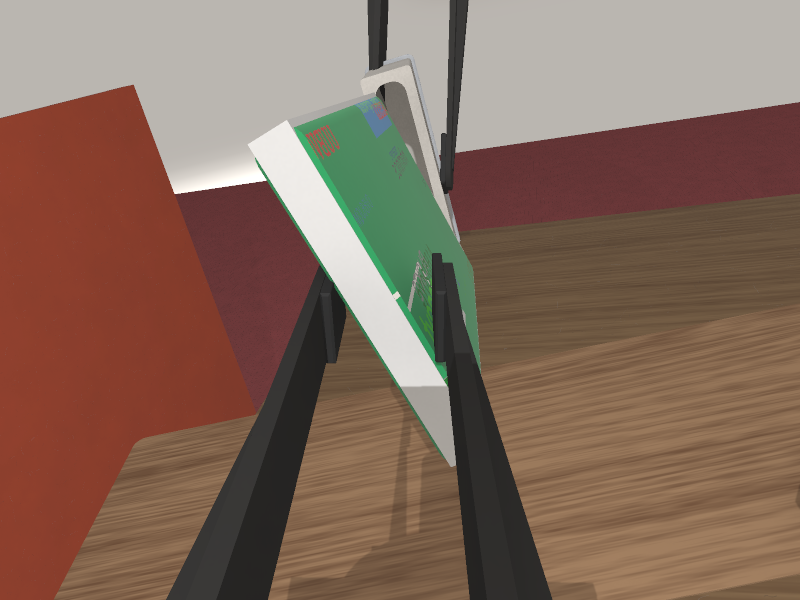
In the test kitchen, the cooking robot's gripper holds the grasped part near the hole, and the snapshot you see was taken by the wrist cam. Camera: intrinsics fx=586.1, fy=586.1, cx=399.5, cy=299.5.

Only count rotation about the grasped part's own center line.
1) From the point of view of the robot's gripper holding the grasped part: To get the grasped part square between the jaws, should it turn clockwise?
yes

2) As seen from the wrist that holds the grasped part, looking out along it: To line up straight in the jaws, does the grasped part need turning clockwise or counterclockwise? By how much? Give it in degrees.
clockwise, 28°

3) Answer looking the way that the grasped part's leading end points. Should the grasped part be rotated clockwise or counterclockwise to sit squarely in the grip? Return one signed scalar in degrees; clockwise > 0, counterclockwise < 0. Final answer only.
+28
